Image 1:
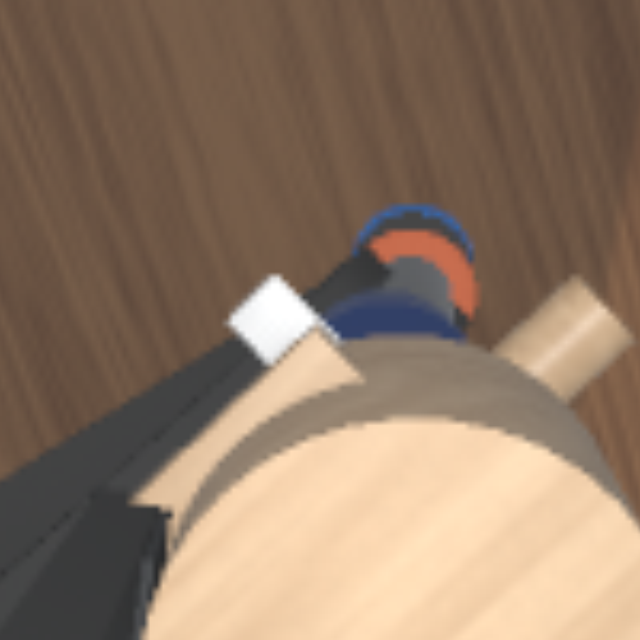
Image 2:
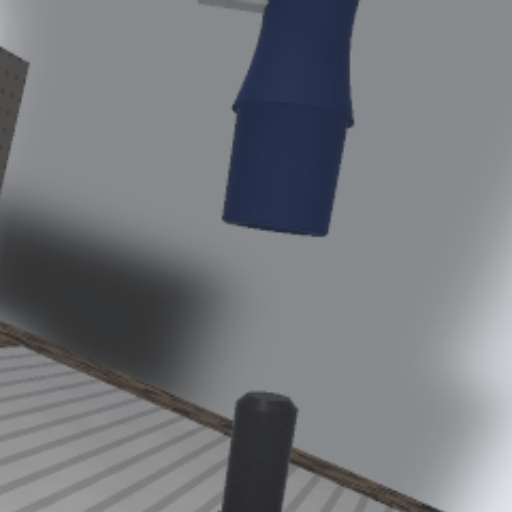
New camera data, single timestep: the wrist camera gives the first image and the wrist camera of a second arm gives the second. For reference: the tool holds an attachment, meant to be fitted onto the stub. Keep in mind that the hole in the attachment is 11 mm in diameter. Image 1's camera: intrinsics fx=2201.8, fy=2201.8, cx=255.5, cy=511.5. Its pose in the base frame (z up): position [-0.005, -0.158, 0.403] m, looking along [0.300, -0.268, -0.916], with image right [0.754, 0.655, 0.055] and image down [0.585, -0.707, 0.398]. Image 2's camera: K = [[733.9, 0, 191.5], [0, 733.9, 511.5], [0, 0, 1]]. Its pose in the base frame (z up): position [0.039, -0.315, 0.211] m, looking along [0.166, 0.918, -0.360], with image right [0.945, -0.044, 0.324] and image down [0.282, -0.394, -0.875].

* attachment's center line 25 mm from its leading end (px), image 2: (304, 41)
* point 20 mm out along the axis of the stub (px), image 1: (404, 389)
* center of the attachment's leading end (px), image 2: (274, 229)
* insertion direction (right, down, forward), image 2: [-0.11, 0.93, 0.34]
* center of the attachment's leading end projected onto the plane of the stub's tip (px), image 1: (388, 335)
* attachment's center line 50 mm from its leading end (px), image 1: (395, 497)
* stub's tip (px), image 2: (268, 396)
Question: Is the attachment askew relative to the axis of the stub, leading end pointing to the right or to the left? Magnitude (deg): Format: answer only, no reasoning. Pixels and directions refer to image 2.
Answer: left, 1°
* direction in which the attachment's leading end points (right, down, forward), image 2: [-0.14, 0.94, 0.32]
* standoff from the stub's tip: 25.4 mm
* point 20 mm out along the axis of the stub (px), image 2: (287, 268)
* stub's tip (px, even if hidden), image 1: (406, 356)
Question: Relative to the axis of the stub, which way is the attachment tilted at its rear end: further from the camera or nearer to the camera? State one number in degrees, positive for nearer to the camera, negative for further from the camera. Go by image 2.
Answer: -2
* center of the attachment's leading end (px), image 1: (383, 376)
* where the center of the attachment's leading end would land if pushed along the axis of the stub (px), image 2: (251, 393)
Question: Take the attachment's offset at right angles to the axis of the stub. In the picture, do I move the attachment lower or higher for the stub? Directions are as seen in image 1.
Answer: Move it lower in the picture.
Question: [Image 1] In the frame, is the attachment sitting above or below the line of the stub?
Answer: Above
